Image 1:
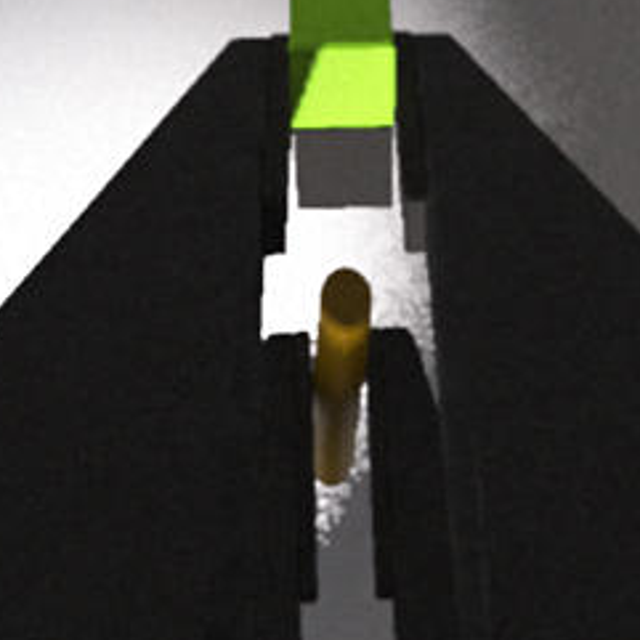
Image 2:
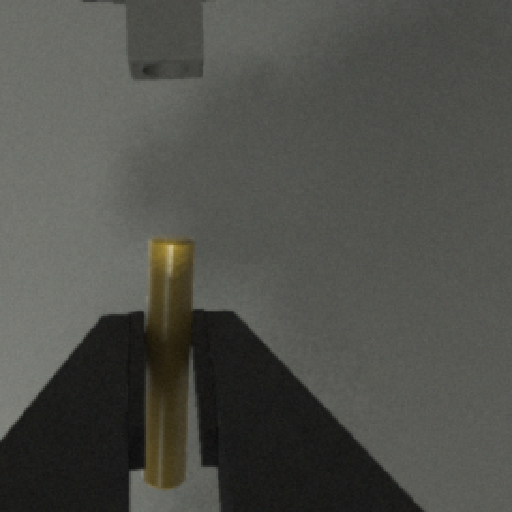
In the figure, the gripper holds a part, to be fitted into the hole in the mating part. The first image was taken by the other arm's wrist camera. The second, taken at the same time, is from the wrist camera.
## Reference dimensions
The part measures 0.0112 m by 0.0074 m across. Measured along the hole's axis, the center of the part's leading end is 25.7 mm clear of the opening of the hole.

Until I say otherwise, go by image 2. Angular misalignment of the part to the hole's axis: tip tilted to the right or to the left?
Right
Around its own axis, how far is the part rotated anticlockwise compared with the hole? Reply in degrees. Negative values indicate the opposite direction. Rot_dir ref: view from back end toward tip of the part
-1
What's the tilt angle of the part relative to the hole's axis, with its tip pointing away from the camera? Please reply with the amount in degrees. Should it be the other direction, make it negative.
-8
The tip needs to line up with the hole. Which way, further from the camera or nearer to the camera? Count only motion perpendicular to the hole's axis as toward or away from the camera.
Nearer
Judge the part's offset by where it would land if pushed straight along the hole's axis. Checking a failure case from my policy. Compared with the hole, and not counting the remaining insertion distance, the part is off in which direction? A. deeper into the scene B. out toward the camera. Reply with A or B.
A
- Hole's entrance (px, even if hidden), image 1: [344, 169]
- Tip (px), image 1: [346, 296]
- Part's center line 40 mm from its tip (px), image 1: [330, 454]
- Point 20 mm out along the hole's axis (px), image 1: [346, 287]
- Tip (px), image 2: [172, 237]
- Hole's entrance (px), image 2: [166, 70]
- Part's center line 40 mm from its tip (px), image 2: [163, 476]
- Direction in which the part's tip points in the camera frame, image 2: [0.04, -0.99, -0.17]
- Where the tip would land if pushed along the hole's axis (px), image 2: [166, 75]
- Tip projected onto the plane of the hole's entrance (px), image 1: [342, 147]
